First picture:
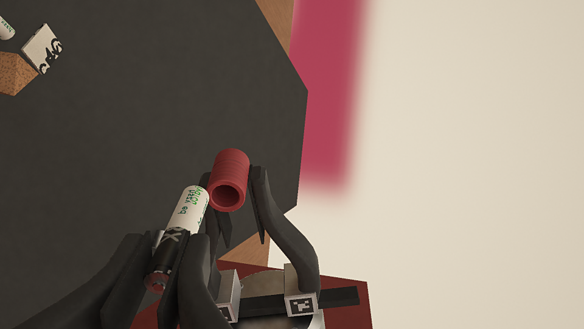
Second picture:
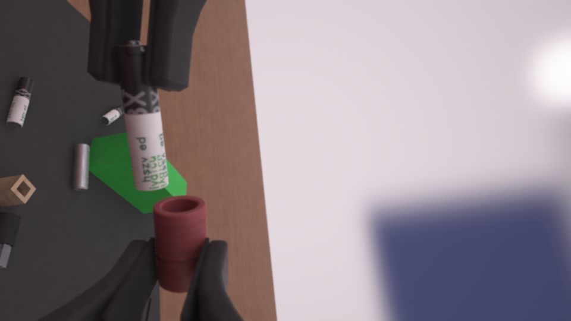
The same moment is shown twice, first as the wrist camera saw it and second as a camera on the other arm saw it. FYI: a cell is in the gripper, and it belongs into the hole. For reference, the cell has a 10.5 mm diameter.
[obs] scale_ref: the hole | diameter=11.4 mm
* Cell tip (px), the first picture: (196, 195)
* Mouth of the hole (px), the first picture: (225, 196)
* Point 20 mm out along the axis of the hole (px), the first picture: (218, 229)
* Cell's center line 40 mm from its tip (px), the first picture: (164, 273)
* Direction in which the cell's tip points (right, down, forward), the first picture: [0.03, -0.52, 0.85]
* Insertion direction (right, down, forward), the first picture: [-0.03, -0.52, 0.85]
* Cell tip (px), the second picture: (152, 186)
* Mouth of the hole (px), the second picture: (179, 204)
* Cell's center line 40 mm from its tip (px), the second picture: (135, 59)
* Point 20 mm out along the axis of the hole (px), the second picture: (176, 143)
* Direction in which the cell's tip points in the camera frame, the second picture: [0.02, 0.96, 0.28]
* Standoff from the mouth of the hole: 4 mm
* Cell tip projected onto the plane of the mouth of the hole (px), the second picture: (152, 197)
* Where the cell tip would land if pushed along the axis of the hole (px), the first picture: (198, 189)
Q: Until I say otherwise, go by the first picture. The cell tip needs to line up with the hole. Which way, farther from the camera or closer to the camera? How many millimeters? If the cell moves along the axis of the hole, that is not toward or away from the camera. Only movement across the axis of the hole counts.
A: 0 mm
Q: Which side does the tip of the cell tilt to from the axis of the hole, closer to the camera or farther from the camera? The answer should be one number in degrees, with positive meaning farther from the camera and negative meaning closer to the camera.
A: -1
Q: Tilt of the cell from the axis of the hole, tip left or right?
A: Right
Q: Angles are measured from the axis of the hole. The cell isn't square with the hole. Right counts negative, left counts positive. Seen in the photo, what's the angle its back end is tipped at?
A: 3°
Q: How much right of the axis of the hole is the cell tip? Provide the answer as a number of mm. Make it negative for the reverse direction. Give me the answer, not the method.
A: -11
